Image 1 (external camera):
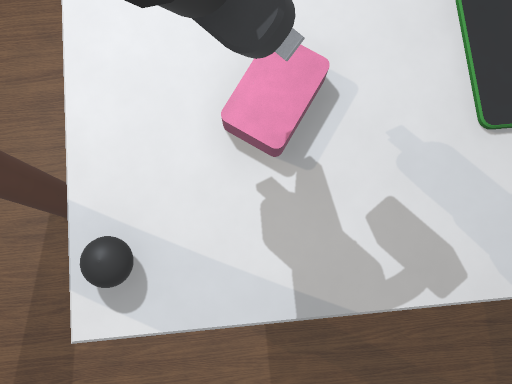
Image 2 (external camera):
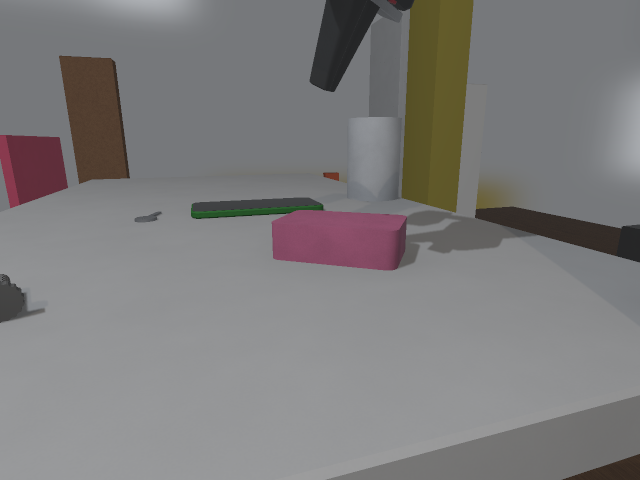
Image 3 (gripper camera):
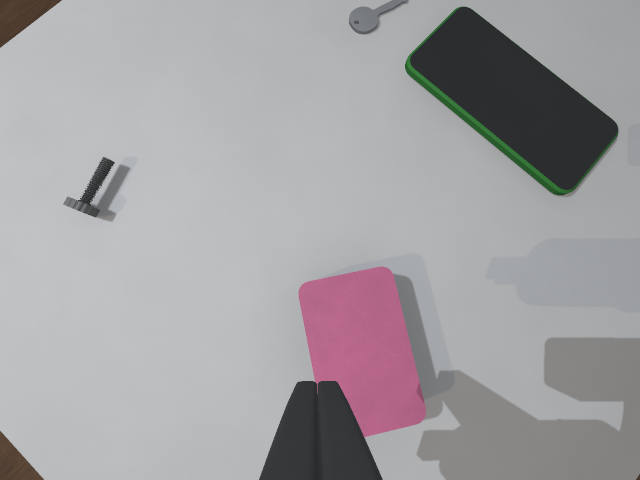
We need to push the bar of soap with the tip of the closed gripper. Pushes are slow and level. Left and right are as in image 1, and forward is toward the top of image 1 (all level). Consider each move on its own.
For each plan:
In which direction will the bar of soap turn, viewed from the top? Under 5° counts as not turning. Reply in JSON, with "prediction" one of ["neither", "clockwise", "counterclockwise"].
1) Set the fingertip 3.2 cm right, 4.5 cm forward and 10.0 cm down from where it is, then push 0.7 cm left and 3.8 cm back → {"prediction": "neither"}
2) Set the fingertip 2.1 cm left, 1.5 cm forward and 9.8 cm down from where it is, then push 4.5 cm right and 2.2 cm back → {"prediction": "clockwise"}
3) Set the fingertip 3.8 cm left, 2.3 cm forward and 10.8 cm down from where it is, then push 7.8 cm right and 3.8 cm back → {"prediction": "clockwise"}
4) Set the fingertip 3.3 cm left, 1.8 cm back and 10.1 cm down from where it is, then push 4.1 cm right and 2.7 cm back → {"prediction": "counterclockwise"}
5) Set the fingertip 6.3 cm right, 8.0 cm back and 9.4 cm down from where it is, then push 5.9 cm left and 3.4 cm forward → {"prediction": "clockwise"}
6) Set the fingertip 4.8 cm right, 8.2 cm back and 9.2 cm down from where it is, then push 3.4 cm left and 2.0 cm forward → {"prediction": "clockwise"}
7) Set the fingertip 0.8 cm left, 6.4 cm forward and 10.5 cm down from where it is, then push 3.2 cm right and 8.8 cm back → {"prediction": "clockwise"}
